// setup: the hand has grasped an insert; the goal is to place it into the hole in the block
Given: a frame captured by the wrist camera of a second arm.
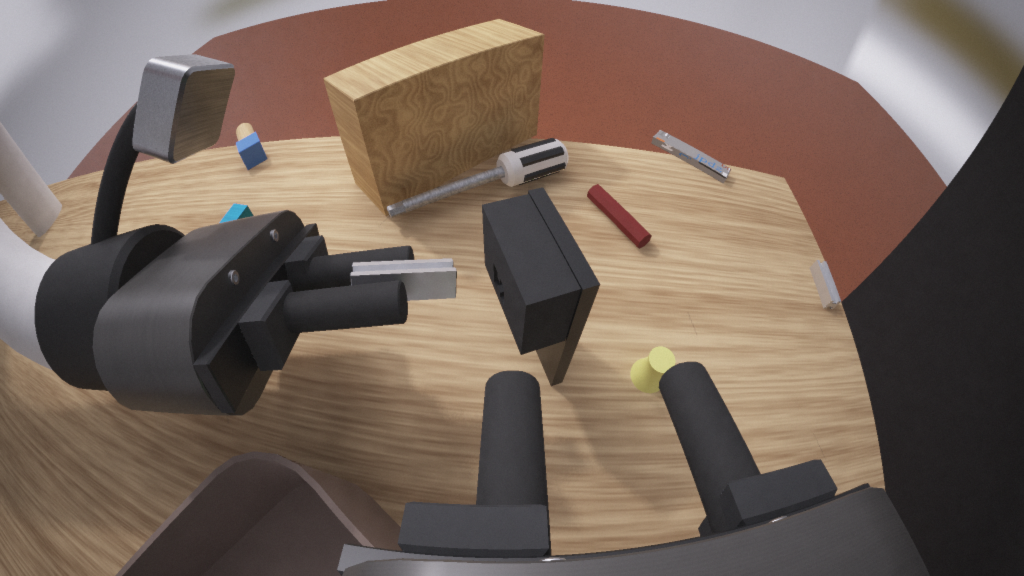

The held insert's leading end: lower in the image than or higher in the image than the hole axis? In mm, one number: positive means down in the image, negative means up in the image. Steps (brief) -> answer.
Tip at (454, 277), hole at (498, 284)
Gap along the axis ≈ 15.5 mm
Pushed straight in, it lands at (496, 266)
Its miss has a component of 18.2 px up in the image
Scale that way ≈ 2.79 px/mm
Offset = 18.2 / 2.79 = 6.5 mm
Answer: -6.5
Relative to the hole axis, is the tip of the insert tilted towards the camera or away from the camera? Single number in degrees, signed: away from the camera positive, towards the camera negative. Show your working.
If it were straight, the insert would be seen about 86° from end-on
It's seen about 81° from end-on
Its rear end leans 86 - 81 = 5° towards the camera, so its tip points away from the camera
Answer: 5
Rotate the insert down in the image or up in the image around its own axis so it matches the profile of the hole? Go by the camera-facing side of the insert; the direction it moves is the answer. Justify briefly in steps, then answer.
Across its tip, its midline runs from (453, 291) to (454, 264)
Matched to the hole, that would run from (452, 286) to (455, 268)
So it's rolled about 27° up in the image
Answer: down
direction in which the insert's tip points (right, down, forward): [0.95, -0.05, 0.29]
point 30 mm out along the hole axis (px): (419, 307)
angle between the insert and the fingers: 13°
